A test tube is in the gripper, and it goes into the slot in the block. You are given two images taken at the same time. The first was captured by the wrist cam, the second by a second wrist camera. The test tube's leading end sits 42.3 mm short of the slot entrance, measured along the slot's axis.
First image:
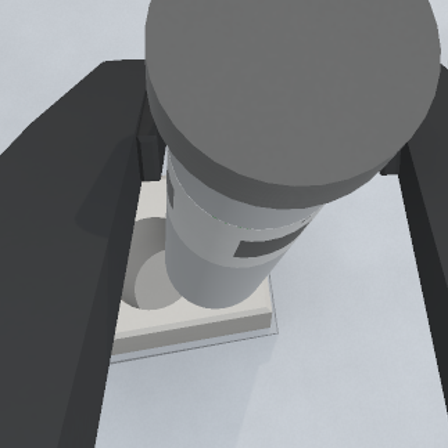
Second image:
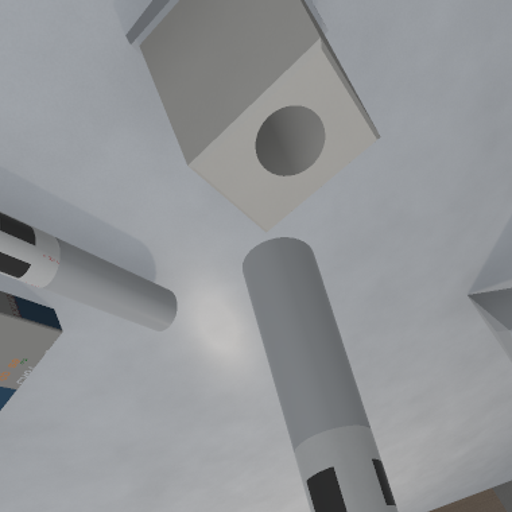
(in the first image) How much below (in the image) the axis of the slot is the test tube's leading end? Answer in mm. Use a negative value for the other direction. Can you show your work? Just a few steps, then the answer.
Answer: Tip at x=216, y=256, slot at x=152, y=262
Gap along the axis ≈ 42.3 mm
Pushed straight in, it lands at x=224, y=279
Its miss has a component of 15.8 px down in the image
Scale that way ≈ 3.77 px/mm
Offset = 15.8 / 3.77 = 4.2 mm
Answer: 4.2
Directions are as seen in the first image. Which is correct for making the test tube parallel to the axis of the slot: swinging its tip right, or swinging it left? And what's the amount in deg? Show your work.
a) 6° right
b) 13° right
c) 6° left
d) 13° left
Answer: Tip at x=216, y=256
50 mm back along its center line: x=233, y=210
If it were straight, that would be at x=203, y=214
The difference has a component of 30.2 px right
At about 5.76 px/mm, that's 30.2 / 5.76 = 5.2 mm
Its rear end leans asin(5.2 / 50) = 6° that way, so its tip points left
Answer: a
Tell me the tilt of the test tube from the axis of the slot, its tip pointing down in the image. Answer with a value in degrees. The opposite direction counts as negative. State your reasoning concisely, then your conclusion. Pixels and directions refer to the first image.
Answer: Tip at x=216, y=256
50 mm back along its center line: x=233, y=210
If it were straight, that would be at x=203, y=214
The difference has a component of 3.8 px up in the image
At about 5.74 px/mm, that's 3.8 / 5.74 = 0.7 mm
Its rear end leans asin(0.7 / 50) = 1° that way, so its tip points down in the image
Answer: 1
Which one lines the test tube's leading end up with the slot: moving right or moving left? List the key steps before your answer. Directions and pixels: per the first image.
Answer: Tip at x=216, y=256, slot at x=152, y=262
Gap along the axis ≈ 42.3 mm
Pushed straight in, it lands at x=224, y=279
Its miss has a component of 72.8 px right
Scale that way ≈ 3.69 px/mm
Offset = 72.8 / 3.69 = 19.7 mm
Answer: left
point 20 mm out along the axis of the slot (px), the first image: x=143, y=251
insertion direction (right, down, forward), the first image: [-0.07, 0.39, 0.92]
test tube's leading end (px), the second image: x=278, y=262
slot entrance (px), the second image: x=290, y=143
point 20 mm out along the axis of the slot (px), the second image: x=311, y=186
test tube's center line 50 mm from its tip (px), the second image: x=321, y=402
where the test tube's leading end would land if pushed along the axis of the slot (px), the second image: x=236, y=165
